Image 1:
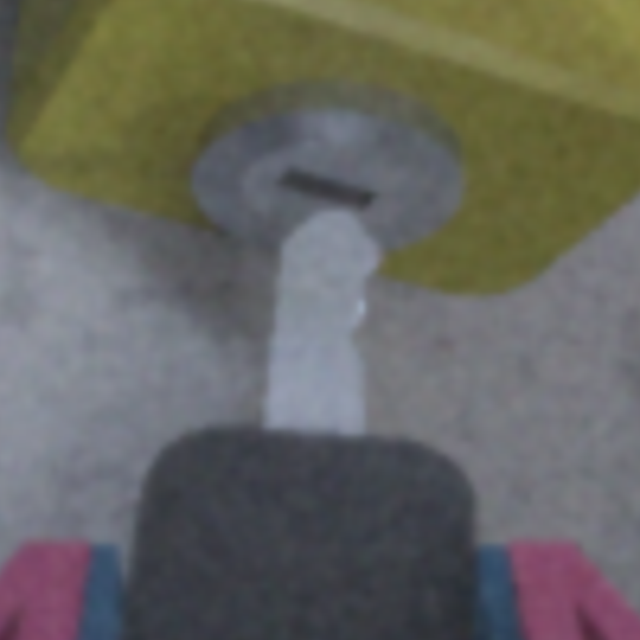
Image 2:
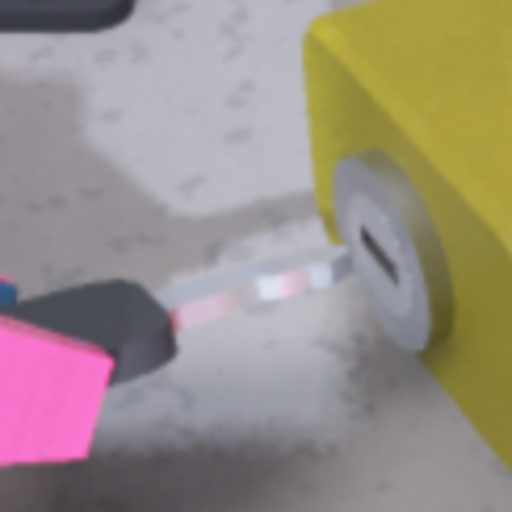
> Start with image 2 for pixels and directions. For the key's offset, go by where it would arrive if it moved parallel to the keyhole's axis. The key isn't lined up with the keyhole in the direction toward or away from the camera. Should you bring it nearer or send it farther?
Farther
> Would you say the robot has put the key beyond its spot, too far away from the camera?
No
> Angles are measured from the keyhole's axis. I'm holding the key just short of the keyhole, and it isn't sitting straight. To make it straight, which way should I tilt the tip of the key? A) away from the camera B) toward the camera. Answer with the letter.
A
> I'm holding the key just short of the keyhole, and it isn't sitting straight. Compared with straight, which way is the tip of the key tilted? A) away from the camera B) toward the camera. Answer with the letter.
B
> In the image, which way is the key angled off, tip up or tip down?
Tip down
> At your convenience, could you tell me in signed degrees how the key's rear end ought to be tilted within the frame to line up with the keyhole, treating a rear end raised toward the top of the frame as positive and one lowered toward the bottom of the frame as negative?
-4°
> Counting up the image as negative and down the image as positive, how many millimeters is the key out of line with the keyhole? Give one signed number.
-0.8 mm
